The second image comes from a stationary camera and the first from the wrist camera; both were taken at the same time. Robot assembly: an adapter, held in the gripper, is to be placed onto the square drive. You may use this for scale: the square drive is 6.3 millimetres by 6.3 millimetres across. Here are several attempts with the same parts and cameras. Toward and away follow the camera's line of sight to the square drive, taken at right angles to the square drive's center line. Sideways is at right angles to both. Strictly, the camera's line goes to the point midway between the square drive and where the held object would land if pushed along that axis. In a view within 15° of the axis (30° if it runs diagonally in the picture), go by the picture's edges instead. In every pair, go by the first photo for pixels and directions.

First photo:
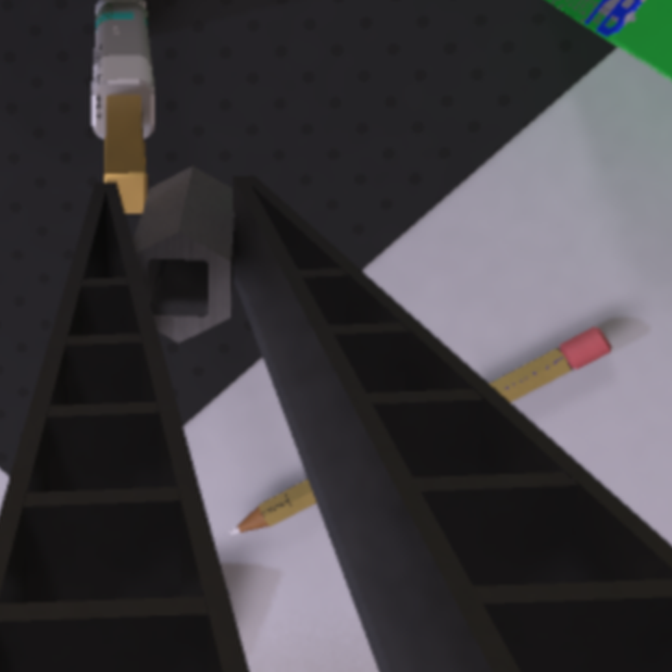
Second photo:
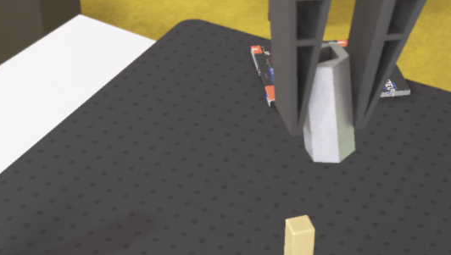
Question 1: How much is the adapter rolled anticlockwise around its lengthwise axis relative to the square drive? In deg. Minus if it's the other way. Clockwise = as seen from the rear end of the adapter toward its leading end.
0
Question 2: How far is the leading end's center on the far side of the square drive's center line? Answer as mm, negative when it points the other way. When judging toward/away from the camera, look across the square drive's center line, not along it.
-3.8
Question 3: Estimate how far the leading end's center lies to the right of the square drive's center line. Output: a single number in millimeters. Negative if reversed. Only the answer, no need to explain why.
9.2
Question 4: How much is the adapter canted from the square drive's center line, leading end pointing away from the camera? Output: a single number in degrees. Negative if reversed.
5
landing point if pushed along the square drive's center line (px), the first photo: (185, 165)

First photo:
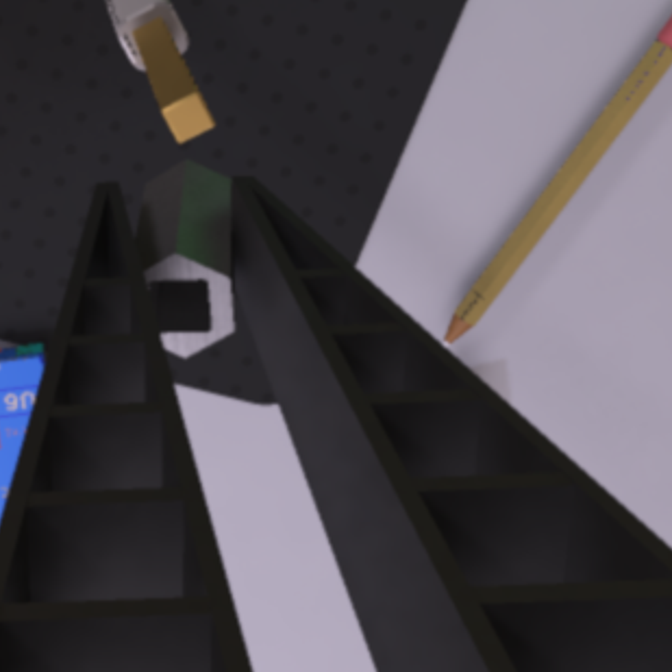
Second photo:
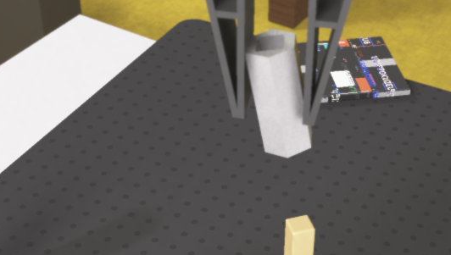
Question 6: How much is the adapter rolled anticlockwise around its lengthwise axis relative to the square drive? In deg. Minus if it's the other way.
-22
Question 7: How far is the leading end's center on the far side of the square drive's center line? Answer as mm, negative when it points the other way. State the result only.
0.3
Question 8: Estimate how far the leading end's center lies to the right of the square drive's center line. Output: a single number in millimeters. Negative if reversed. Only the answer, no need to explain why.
-4.3
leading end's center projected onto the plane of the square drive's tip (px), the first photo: (163, 130)

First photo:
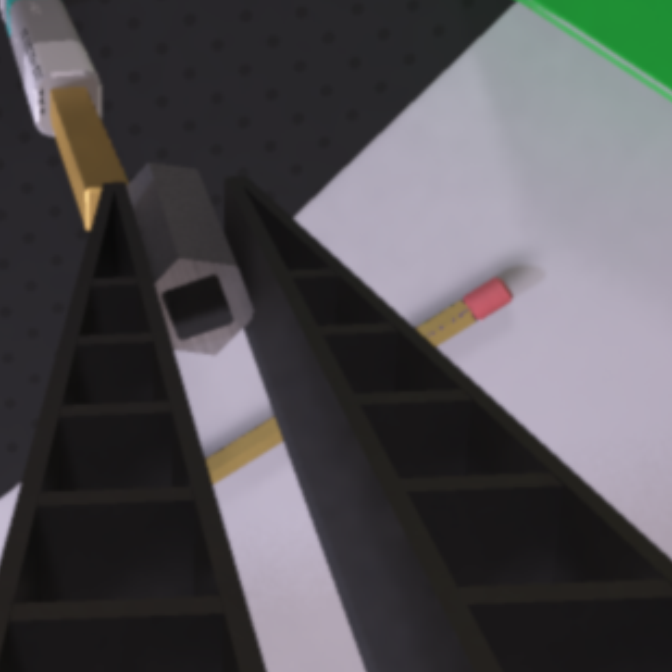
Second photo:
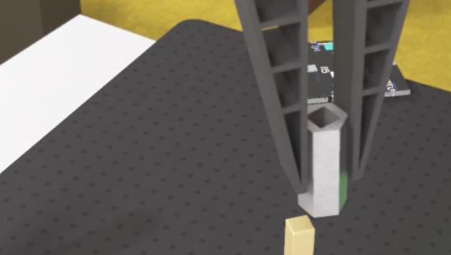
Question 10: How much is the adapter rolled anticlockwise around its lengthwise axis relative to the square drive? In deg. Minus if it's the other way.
19
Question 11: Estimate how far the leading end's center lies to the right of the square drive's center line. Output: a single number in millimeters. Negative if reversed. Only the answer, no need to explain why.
7.1
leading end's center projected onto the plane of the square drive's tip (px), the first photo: (158, 192)
